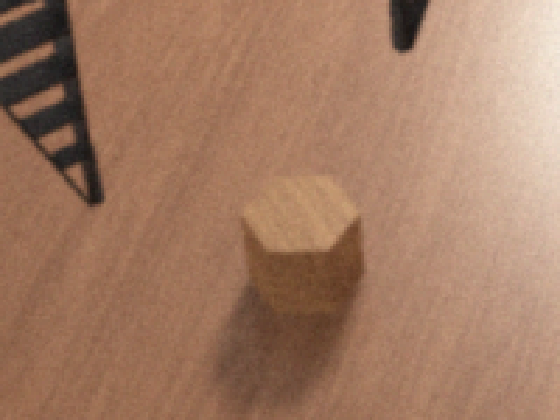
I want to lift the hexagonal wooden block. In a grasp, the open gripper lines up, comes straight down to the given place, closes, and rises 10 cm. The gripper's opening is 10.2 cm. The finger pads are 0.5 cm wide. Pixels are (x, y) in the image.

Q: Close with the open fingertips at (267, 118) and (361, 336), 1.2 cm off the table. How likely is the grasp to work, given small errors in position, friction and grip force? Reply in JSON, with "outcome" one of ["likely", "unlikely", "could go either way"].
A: {"outcome": "could go either way"}
